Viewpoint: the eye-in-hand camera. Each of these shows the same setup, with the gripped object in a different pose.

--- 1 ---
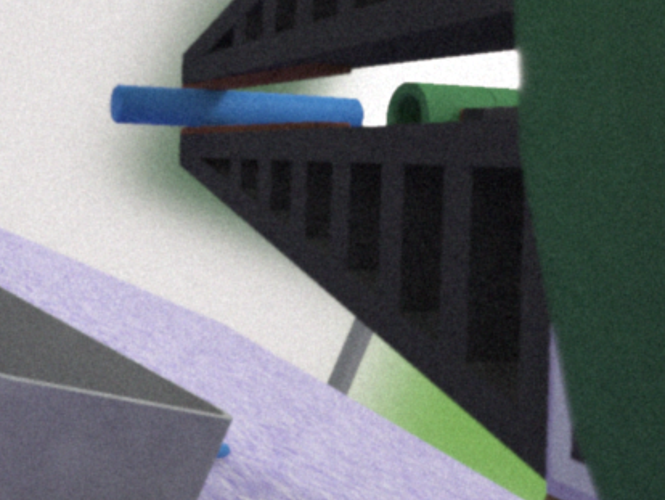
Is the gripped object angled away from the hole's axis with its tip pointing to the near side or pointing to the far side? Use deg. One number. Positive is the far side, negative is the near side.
-1
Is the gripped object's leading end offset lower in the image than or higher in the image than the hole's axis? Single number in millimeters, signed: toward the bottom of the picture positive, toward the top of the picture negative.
0
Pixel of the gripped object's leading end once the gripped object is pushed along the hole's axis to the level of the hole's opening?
(394, 118)

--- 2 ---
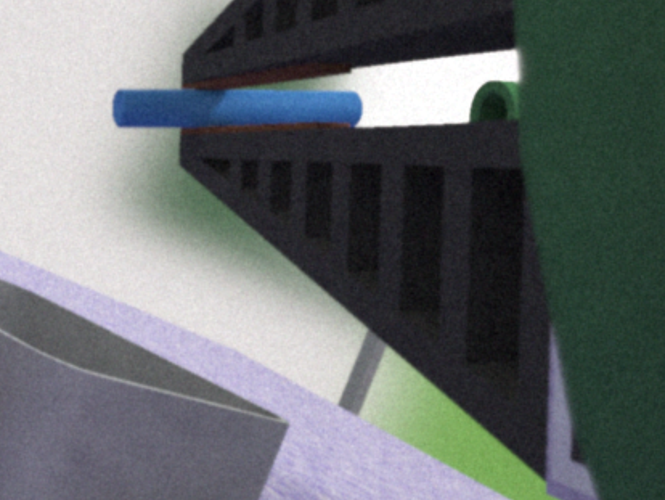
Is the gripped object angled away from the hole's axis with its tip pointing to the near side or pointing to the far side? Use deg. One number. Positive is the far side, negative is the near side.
1
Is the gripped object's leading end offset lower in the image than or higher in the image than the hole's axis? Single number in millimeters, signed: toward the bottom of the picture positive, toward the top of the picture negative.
0
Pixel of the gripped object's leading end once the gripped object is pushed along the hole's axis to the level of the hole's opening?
(490, 116)

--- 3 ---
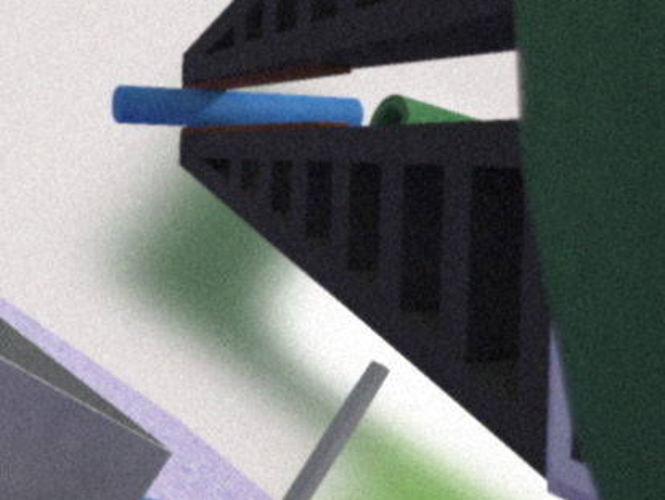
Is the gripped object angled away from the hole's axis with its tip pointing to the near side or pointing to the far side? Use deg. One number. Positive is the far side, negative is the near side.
2
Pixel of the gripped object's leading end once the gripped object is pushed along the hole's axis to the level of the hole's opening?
(400, 128)
